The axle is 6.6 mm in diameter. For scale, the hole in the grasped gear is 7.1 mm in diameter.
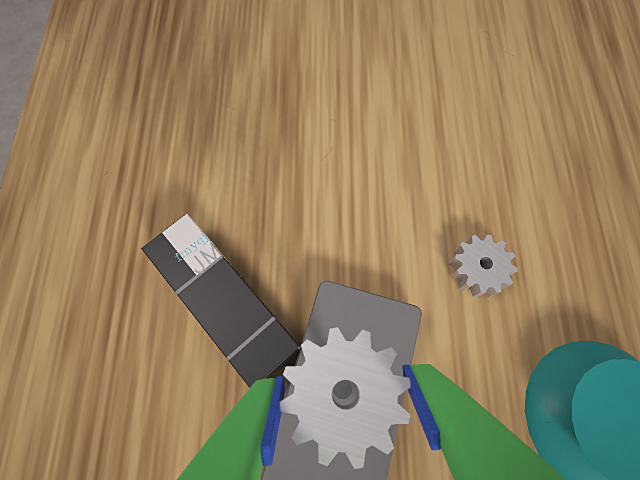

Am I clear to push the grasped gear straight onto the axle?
Yes. It's lined up and straight, so push it straight on.

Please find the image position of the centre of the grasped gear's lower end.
[344, 391]

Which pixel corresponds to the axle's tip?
[342, 388]

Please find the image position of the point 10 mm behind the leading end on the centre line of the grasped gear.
[345, 393]

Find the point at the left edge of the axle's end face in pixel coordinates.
[332, 388]

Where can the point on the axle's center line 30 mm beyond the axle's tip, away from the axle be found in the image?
[345, 392]

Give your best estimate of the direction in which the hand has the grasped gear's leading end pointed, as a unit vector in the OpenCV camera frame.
[0.02, 0.32, 0.95]

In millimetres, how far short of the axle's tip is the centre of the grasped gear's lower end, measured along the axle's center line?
Unclear from nearly end-on: probably 15 to 31 mm. A side view would help.

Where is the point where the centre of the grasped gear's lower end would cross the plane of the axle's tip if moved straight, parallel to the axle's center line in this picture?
[341, 388]
